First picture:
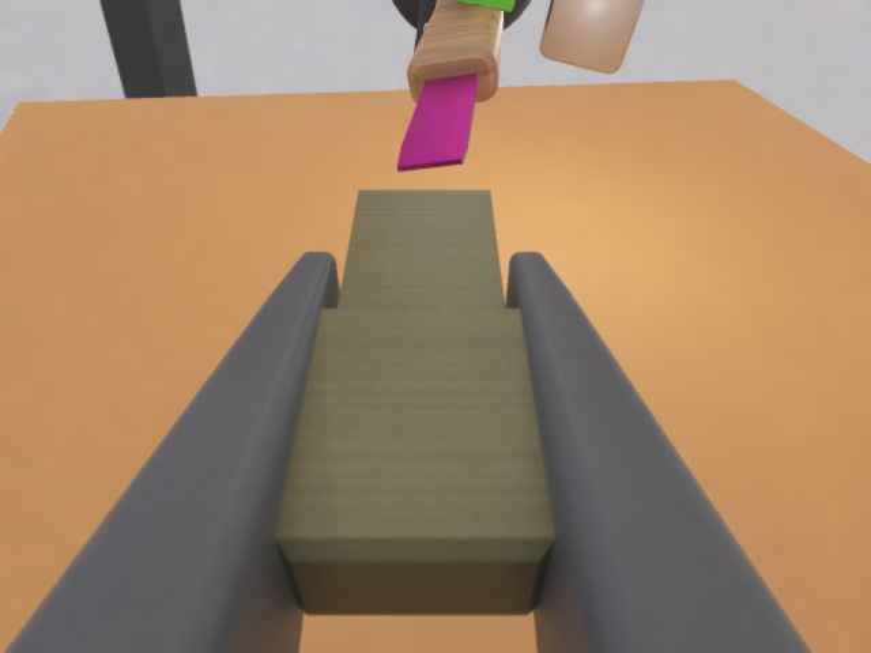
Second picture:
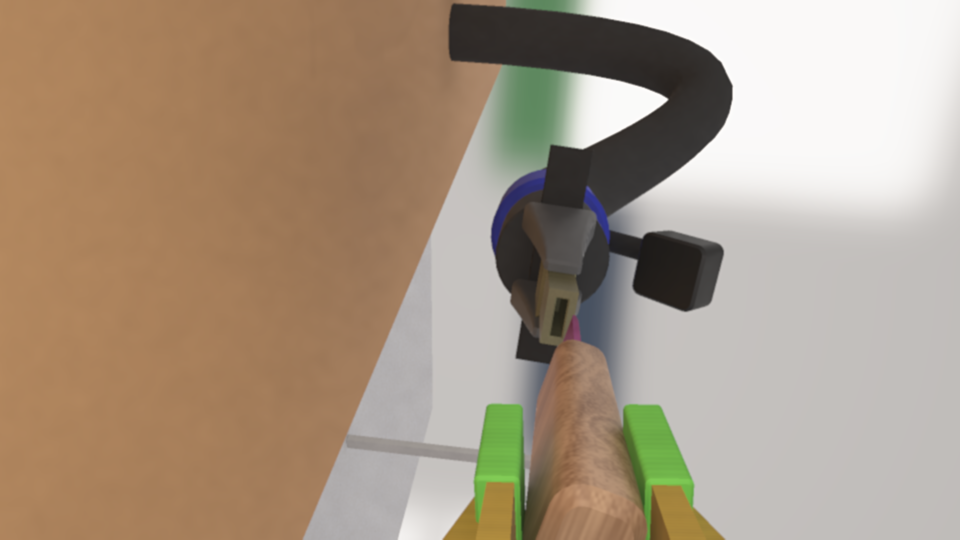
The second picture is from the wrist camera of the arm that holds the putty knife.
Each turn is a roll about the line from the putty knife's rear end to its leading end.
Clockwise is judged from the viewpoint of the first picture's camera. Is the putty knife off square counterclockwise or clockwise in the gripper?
counterclockwise
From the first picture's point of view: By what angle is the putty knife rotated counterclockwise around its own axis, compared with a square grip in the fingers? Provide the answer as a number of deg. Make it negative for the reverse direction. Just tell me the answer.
+21
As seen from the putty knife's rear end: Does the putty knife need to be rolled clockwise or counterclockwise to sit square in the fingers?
counterclockwise
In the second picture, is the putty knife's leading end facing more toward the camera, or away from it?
away
